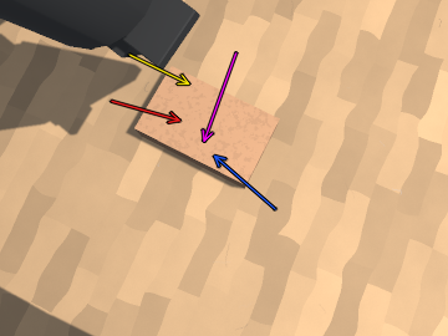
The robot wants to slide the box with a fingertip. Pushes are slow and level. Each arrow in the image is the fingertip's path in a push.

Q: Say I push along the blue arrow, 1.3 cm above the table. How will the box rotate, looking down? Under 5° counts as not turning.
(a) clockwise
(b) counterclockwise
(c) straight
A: a
